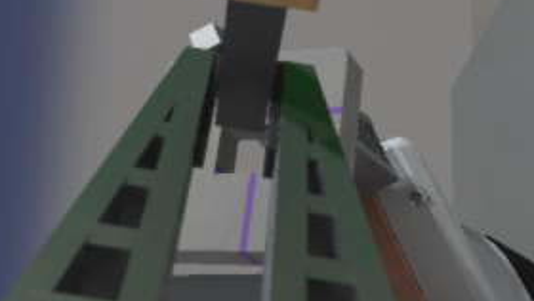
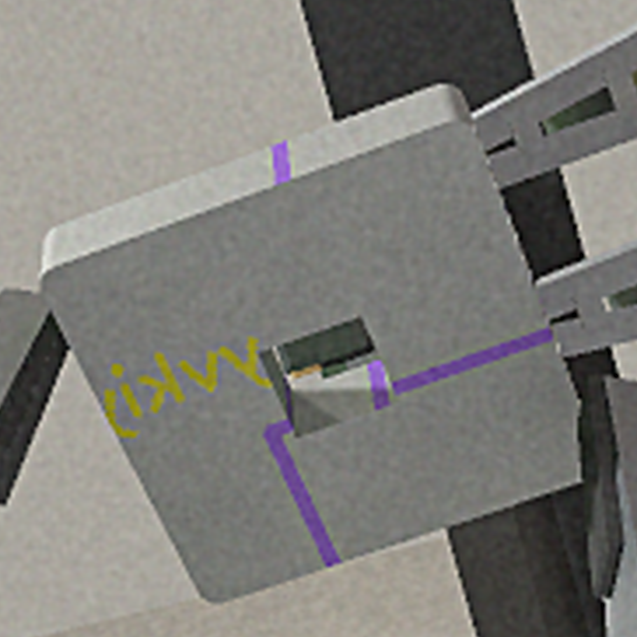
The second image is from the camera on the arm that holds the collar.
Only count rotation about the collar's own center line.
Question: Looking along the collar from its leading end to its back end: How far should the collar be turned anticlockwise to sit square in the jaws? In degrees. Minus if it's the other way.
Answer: +28

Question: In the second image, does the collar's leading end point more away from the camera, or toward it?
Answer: Away
